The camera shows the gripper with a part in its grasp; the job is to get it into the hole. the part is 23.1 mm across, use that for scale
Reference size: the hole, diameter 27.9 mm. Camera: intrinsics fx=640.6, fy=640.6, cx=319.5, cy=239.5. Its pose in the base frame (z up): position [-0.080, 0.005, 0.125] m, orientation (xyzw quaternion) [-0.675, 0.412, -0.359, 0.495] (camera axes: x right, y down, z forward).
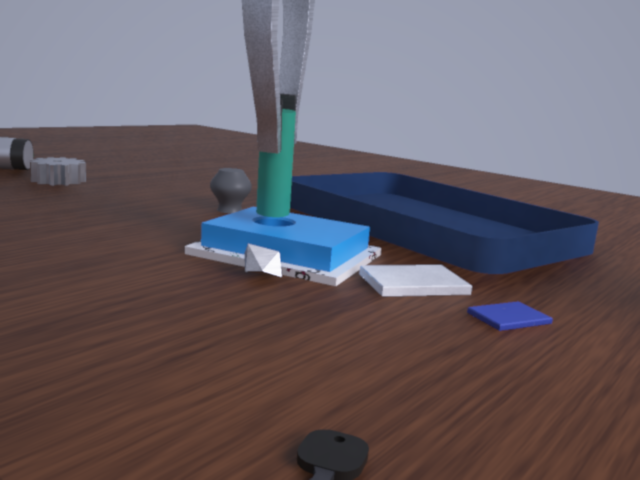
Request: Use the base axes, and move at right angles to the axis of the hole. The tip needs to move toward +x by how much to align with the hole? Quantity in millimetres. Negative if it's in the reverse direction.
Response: +4.5
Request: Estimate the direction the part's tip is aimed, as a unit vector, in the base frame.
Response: [0.05, 0.02, -1.00]
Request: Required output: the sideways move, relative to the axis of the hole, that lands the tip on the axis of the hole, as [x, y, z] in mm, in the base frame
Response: [4.5, 0.9, 0.0]
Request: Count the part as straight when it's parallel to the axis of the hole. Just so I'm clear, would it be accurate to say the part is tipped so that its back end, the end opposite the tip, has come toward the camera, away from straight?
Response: Yes
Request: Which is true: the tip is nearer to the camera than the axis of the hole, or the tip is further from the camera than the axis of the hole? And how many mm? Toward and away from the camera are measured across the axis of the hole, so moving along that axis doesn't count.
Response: Can't tell exactly from this view: probably between 10.0 mm nearer and 3.0 mm further. A closer look or another angle would help.
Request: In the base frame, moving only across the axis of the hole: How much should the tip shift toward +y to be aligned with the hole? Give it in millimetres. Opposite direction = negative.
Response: +0.9
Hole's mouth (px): (274, 221)
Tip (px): (272, 212)
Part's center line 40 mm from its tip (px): (276, 155)
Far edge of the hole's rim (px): (274, 216)
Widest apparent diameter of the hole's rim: 39 px
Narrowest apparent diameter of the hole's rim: 9 px
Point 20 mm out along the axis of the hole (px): (275, 193)
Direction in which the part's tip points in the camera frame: [-0.08, 0.95, 0.31]
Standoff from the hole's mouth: 7.0 mm
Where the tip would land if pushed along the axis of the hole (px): (272, 222)
